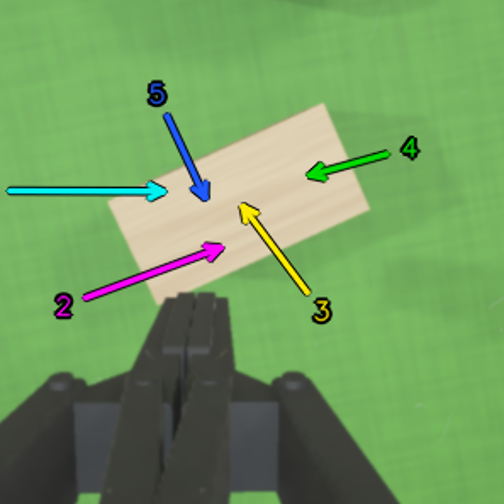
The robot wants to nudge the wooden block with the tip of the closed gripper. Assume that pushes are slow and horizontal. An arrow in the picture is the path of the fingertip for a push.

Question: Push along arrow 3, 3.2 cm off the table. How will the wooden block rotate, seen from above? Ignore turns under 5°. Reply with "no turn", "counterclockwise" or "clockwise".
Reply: no turn
